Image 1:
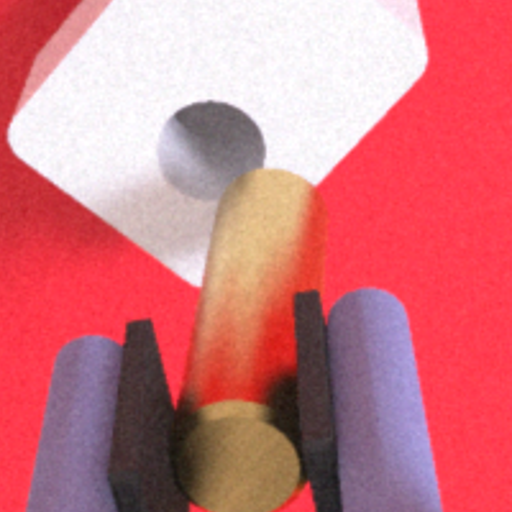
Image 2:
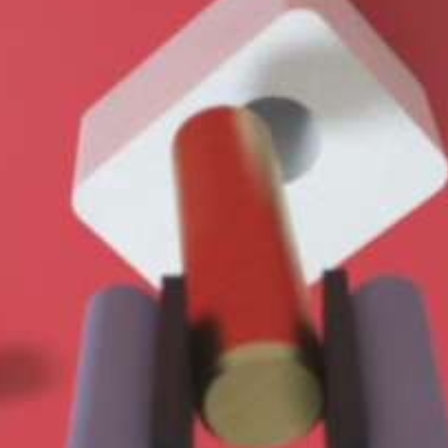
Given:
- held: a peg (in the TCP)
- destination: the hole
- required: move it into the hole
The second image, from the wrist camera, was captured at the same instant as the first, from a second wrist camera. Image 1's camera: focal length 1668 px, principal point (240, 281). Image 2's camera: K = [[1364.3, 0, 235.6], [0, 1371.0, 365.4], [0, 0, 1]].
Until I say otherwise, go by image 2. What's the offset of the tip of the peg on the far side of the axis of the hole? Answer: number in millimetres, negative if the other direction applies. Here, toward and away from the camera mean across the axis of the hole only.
-4
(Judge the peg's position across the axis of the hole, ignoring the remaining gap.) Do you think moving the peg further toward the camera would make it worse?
Yes
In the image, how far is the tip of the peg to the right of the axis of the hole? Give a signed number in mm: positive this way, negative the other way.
-6
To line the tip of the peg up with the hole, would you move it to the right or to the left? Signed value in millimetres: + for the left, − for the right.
-6
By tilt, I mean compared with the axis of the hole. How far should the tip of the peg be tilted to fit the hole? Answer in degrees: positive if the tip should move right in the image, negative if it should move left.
+3°
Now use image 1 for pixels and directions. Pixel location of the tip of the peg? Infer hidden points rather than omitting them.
(272, 215)
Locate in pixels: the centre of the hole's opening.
(211, 151)
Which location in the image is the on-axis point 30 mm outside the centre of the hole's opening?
(197, 285)
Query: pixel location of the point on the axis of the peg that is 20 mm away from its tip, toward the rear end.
(259, 312)
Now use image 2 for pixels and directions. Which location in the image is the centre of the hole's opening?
(272, 142)
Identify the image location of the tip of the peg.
(221, 149)
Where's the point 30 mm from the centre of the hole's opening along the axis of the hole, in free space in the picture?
(288, 284)
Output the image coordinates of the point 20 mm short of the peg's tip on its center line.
(237, 246)
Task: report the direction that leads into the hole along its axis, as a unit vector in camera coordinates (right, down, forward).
[-0.03, -0.60, 0.80]
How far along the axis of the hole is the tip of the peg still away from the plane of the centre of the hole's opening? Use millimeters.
9 mm
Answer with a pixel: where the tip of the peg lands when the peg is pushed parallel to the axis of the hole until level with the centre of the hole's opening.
(219, 111)
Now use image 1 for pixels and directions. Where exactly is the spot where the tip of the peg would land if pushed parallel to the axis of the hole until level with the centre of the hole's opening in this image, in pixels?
(273, 178)
